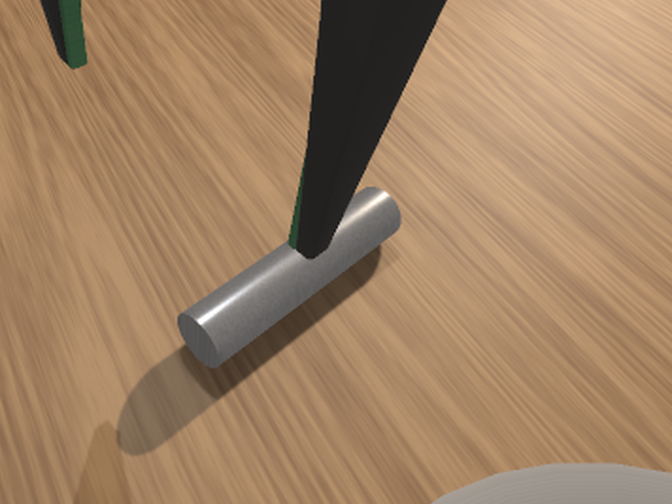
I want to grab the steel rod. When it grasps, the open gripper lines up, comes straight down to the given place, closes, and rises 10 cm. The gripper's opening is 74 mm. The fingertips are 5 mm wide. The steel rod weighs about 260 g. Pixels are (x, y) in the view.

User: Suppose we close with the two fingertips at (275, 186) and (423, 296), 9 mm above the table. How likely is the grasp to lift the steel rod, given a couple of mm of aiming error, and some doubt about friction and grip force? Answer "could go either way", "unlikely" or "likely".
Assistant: likely
